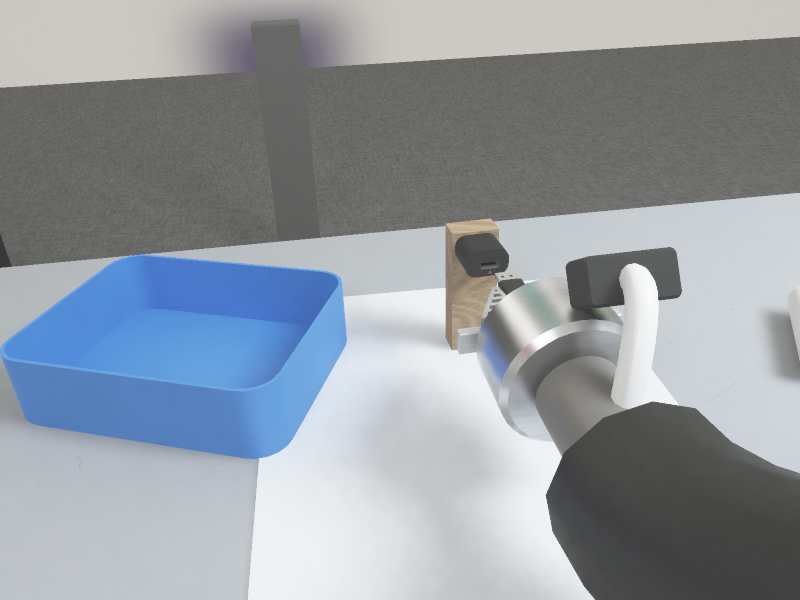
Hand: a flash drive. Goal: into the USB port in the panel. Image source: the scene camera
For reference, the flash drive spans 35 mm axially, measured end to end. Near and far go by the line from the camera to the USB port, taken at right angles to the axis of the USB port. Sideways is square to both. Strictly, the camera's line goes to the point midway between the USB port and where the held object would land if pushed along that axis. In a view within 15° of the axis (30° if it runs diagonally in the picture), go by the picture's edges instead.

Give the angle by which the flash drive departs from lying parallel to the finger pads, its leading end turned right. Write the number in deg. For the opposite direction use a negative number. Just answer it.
0
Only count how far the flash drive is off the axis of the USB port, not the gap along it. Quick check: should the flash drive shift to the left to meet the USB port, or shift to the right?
It should shift to the left.
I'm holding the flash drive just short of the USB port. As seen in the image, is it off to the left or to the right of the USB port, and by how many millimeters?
To the right, 3.6 mm
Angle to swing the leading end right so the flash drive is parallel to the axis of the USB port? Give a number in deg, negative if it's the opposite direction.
-2
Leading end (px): (503, 275)
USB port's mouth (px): (489, 265)
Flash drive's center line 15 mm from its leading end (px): (511, 286)
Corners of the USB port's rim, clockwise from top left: (481, 263), (499, 261), (498, 267), (480, 269)
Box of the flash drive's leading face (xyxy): [494, 270, 513, 279]
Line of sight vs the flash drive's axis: 35°
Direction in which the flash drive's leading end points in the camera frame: [-0.18, -0.52, 0.84]
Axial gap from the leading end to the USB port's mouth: 21.2 mm
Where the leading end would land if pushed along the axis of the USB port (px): (493, 260)
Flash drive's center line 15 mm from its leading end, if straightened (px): (512, 286)
